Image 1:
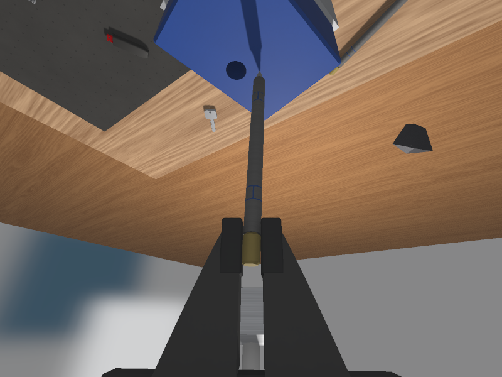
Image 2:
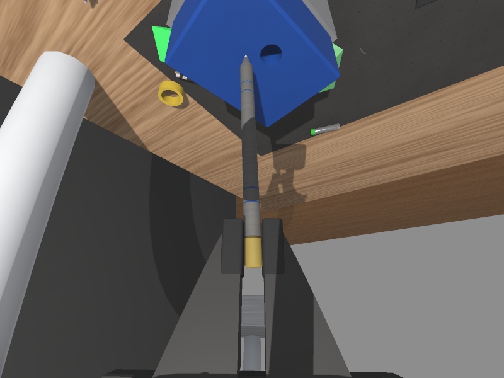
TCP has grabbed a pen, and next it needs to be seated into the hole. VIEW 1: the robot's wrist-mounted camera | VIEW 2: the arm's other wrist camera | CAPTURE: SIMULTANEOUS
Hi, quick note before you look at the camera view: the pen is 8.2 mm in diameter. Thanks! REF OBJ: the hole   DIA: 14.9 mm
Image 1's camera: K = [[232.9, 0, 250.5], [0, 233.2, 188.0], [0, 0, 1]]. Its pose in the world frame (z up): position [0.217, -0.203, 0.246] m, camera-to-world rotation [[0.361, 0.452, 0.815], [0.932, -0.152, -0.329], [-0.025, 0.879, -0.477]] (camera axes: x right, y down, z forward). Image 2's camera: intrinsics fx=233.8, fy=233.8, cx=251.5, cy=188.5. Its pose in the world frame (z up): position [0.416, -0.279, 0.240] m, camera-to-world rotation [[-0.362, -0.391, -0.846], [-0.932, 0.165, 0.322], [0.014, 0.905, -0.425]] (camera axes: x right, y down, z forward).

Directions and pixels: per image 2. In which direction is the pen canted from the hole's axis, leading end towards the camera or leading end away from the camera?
towards
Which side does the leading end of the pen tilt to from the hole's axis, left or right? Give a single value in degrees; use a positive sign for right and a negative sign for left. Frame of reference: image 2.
-1
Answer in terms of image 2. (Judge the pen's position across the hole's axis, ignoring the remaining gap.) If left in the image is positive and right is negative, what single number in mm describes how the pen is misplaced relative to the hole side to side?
+17.0 mm
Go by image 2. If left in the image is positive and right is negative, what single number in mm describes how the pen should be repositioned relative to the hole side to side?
-17.0 mm
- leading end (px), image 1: x=259, y=71
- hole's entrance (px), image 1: x=236, y=70
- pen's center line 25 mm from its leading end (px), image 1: x=258, y=94
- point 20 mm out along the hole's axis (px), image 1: x=234, y=89
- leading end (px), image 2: x=245, y=55
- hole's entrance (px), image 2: x=271, y=55
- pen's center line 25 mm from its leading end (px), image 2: x=246, y=82
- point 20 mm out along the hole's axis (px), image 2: x=272, y=75
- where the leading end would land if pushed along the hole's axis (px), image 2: x=245, y=55
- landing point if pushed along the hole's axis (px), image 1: x=259, y=71
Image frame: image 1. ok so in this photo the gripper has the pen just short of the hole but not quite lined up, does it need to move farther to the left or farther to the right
farther to the left
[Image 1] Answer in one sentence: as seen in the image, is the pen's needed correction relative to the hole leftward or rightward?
Its needed correction is leftward.
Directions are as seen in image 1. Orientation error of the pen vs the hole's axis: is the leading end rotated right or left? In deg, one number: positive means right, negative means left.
1
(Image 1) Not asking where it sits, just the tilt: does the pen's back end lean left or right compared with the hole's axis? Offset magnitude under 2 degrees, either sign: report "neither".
neither
